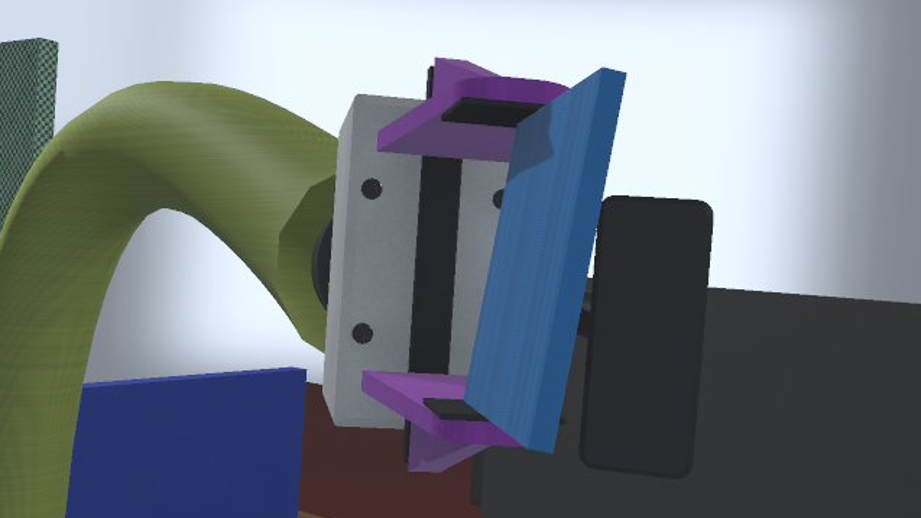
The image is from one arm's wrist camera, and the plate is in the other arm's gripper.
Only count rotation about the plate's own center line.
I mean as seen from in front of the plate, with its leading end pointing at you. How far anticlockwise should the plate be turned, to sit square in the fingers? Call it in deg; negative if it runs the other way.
7
